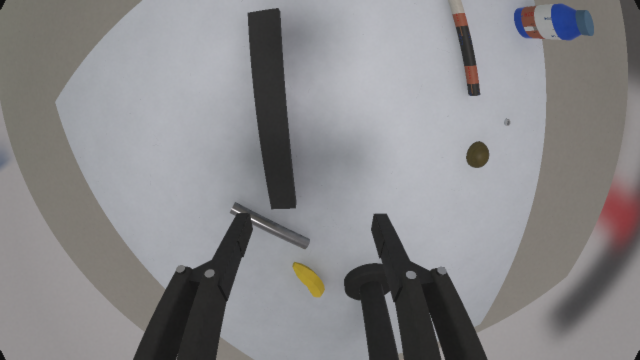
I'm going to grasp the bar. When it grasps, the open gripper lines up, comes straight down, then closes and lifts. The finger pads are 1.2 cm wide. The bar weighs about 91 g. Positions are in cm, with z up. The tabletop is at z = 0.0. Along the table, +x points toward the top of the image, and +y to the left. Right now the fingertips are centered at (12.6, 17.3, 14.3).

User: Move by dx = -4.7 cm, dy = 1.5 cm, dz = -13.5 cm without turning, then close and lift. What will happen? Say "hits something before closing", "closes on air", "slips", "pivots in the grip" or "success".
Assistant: hits something before closing

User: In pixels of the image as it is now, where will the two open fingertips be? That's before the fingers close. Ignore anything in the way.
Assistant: (272, 183) and (331, 184)

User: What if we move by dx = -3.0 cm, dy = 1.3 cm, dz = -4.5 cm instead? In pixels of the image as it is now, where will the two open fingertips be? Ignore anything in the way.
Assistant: (255, 216) and (341, 217)

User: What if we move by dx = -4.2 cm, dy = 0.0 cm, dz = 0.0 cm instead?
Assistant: (262, 268) and (363, 268)
